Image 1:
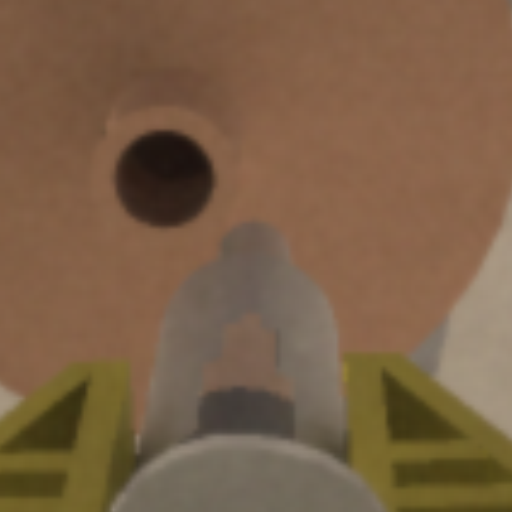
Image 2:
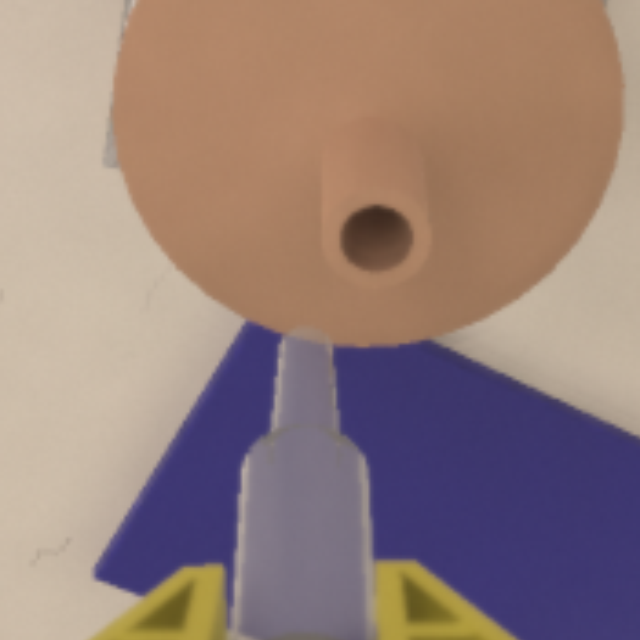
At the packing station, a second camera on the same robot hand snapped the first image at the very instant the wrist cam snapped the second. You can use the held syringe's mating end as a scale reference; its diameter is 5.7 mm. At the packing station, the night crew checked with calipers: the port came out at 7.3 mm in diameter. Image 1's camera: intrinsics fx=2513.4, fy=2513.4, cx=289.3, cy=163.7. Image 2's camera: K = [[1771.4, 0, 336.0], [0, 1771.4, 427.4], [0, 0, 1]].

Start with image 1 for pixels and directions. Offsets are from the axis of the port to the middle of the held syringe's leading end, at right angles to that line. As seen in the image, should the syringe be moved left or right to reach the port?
Left
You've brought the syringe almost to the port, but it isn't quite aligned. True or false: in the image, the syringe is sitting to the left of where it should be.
False
